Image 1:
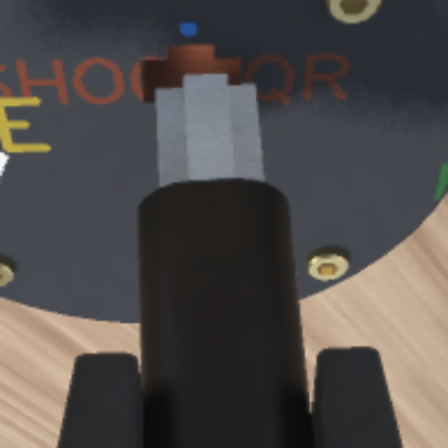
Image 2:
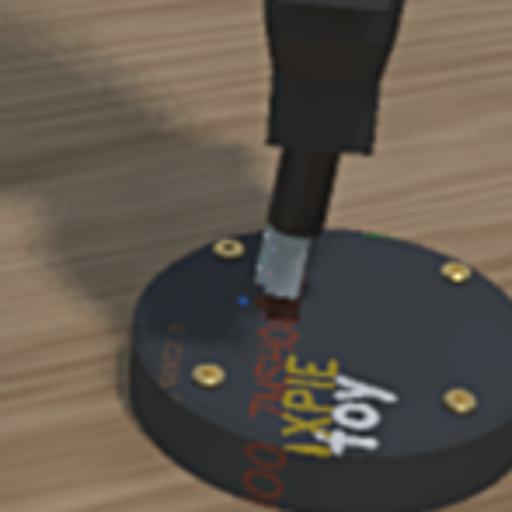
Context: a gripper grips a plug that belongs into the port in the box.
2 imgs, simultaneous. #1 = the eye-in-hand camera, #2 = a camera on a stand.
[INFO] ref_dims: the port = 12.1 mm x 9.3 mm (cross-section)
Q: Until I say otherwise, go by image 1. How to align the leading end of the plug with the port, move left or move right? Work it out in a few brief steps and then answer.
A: Tip at (206, 103), port at (191, 81)
Gap along the axis ≈ 4.5 mm
Pushed straight in, it lands at (205, 76)
Its miss has a component of 14.6 px right
Scale that way ≈ 8.23 px/mm
Offset = 14.6 / 8.23 = 1.8 mm
Final answer: left
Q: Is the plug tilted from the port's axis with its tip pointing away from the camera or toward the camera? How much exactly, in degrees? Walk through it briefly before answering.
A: If it were straight, the plug would be seen about 45° from end-on
It's seen about 51° from end-on
Its tail end leans 51 - 45 = 6° away from the camera, so its tip points toward the camera
Final answer: toward, 6 degrees
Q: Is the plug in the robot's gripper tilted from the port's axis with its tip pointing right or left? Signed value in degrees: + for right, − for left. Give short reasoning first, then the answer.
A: Tip at (206, 103)
30 mm back along its center line: (220, 327)
If it were straight, that would be at (208, 310)
The difference has a component of 13.0 px right
At about 9.58 px/mm, that's 13.0 / 9.58 = 1.4 mm
Its tail end leans asin(1.4 / 30) = 3° that way, so its tip points left
Final answer: -3
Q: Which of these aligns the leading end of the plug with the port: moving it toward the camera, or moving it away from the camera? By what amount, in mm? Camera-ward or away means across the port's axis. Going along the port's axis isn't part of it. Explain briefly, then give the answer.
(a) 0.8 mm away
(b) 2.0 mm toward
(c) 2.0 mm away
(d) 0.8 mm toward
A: Image 1: tip at (206, 103), port at (191, 81)
Image 2: tip at (282, 282), port at (283, 305)
Let g be the gap along the axis, d the offset away from image 1's camera, and s the offset to the right in image 1
s ≈ 1.8 mm
In image 1 it looks 2.5 mm out along the axis: 0.69 g + 0.72 d - 0.01 s = 2.5
In image 2 it looks -0.7 mm across the axis (right is positive): 1.0 d + 0.04 s = -0.7
Solving: g = 4.5 mm, d = -0.8 mm
Final answer: a
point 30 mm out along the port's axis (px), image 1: (191, 280)
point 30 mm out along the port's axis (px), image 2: (294, 180)
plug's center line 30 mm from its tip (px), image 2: (309, 156)
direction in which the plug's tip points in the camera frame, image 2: [-0.18, 0.91, 0.38]
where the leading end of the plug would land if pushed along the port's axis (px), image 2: (280, 300)
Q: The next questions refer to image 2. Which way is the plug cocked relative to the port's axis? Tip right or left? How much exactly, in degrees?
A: left, 7 degrees
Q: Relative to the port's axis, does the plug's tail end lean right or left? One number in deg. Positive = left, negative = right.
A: -7
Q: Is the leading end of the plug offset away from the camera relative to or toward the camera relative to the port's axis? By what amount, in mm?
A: away, 1.8 mm
